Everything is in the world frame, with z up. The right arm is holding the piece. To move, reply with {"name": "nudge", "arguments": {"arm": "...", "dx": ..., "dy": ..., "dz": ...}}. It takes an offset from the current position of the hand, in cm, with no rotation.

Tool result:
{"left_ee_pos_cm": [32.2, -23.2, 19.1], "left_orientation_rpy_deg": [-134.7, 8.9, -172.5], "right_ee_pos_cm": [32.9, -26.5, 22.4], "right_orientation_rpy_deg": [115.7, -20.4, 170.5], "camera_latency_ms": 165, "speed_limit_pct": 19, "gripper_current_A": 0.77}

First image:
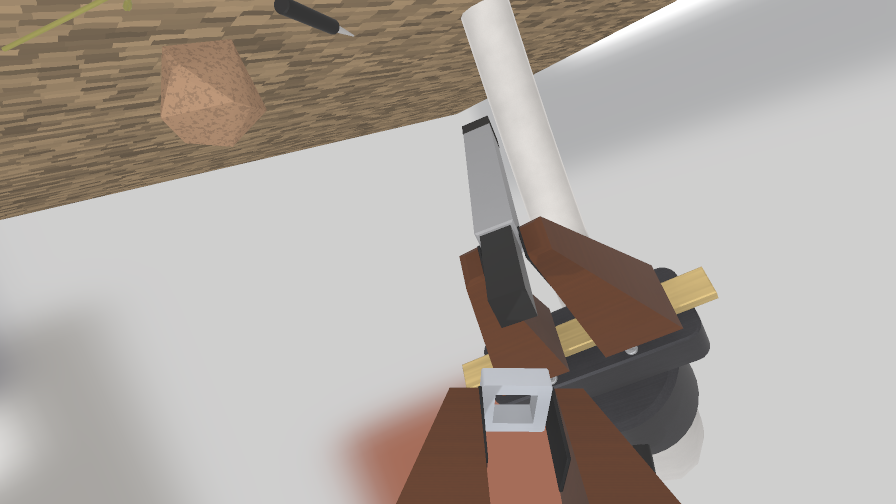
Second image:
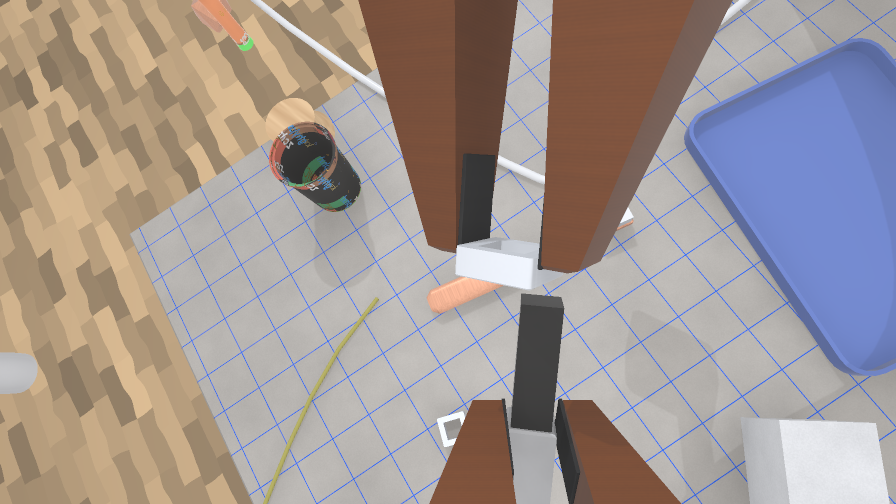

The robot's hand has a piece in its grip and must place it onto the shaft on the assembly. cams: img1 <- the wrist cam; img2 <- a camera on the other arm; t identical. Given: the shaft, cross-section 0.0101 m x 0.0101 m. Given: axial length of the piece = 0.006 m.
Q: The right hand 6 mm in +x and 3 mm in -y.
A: {"name": "nudge", "arguments": {"arm": "right", "dx": 0.6, "dy": -0.3, "dz": 0.0}}

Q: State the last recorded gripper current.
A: 0.77 A
